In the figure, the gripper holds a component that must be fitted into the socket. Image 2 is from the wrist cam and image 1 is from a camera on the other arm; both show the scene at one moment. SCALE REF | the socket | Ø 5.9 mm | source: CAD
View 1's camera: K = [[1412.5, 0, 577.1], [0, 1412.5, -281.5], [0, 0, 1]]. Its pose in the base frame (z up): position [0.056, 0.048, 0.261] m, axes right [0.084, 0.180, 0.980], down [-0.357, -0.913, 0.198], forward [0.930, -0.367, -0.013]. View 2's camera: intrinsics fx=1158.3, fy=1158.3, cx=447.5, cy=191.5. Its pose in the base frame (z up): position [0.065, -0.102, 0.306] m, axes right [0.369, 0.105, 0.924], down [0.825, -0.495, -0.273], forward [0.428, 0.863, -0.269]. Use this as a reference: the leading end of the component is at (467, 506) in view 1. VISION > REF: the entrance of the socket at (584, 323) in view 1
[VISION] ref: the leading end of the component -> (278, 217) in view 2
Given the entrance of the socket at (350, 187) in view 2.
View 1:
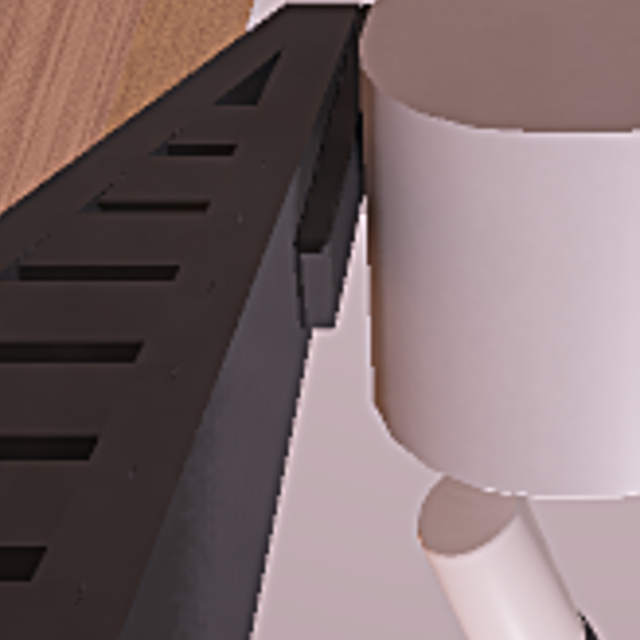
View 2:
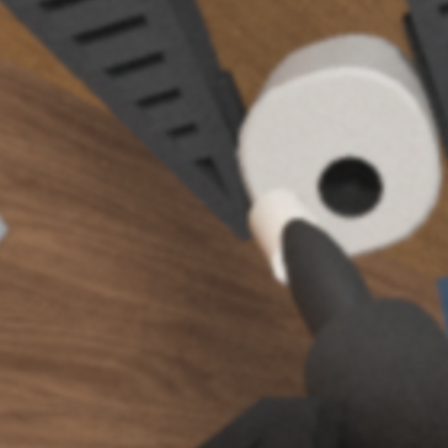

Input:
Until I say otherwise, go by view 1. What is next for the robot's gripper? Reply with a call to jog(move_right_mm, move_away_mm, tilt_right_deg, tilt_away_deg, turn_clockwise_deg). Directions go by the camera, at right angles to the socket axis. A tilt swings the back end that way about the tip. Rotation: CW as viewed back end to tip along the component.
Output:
jog(5.8, 1.6, -18, -7, 0)
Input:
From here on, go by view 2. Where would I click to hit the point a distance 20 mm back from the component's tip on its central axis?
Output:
(337, 307)
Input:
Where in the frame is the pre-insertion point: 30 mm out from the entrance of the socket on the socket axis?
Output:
(327, 315)
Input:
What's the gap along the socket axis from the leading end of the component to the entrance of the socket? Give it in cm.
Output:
0.89 cm
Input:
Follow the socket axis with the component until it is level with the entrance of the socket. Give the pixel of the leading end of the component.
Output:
(288, 187)
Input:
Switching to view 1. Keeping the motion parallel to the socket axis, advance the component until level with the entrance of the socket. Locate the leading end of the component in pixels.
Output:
(464, 348)
